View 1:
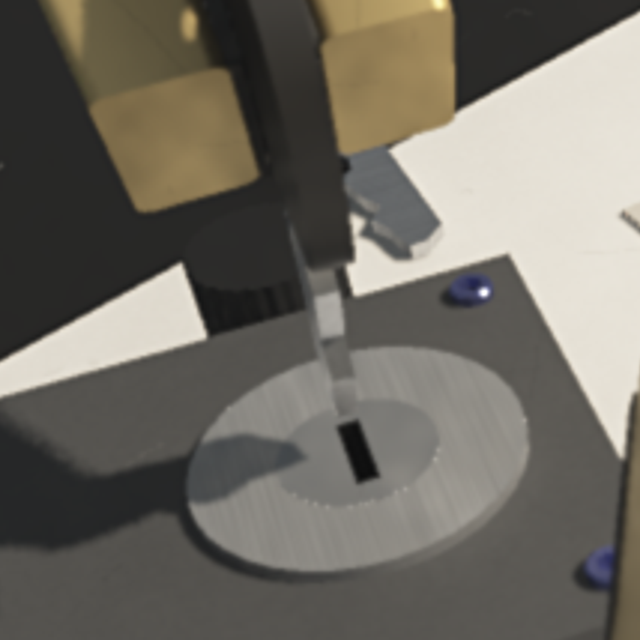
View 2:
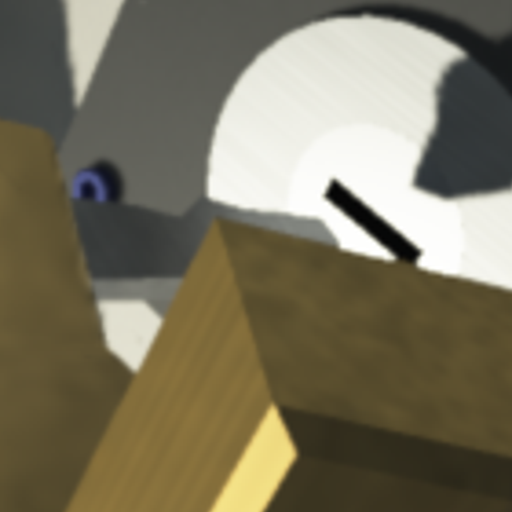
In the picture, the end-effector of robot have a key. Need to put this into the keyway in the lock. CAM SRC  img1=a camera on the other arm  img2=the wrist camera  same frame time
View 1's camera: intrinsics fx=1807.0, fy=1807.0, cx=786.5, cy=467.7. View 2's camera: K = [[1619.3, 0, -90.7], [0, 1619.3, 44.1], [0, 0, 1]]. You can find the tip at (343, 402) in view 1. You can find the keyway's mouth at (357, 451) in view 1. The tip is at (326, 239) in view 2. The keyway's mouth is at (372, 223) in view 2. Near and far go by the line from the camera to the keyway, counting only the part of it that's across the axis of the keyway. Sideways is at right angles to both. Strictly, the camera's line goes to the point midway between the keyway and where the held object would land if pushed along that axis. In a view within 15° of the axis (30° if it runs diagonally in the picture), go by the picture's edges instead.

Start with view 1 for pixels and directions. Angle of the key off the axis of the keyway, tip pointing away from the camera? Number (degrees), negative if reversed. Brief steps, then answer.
If it were straight, the key would be seen about 53° from end-on
It's seen about 34° from end-on
Its rear end leans 53 - 34 = 19° towards the camera, so its tip points away from the camera
So: 19

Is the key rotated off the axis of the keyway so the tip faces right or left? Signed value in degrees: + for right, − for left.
-3

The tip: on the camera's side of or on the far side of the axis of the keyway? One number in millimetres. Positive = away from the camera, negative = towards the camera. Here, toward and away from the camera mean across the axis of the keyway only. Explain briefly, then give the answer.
View 1: tip at (343, 402), keyway at (357, 451)
View 2: tip at (326, 239), keyway at (372, 223)
Let g be the gap along the axis, d the offset away from view 1's camera, and s the offset to the right in view 1
s ≈ 0.0 mm
In view 1 it looks 4.5 mm out along the axis: 0.78 g + 0.63 d = 4.5
In view 2 it looks 3.4 mm out along the axis: 0.6 g - 0.43 d + 0.68 s = 3.4
Solving: g = 5.7 mm, d = 0.1 mm
So: 0.1
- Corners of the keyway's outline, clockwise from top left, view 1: (335, 426), (358, 419), (381, 477), (357, 485)
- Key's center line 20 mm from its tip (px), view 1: (314, 263)
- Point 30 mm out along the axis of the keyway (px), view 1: (275, 170)
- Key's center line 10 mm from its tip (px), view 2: (209, 242)
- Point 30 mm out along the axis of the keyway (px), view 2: (93, 319)
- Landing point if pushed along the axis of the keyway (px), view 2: (372, 223)
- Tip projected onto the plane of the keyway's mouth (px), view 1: (357, 450)
